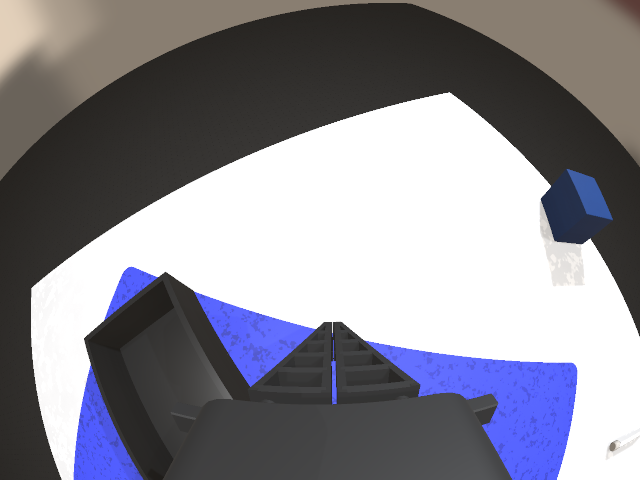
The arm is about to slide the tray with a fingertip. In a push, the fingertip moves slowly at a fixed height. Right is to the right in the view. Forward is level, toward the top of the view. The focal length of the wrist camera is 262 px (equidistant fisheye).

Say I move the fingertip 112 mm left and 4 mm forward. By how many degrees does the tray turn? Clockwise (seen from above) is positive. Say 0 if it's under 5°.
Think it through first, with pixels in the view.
The push goes from [332, 326] to [149, 309].
In the view, it goes mostly left.
The center of mass is at [172, 386]. Projected to the push's height, it's at [156, 387].
The push's line passes above the center of mass.
Pushing left, above the center of mass, turns it counterclockwise.
Answer: -30

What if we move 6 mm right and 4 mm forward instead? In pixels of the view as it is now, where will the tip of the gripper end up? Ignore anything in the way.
[344, 318]

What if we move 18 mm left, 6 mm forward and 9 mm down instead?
[299, 317]
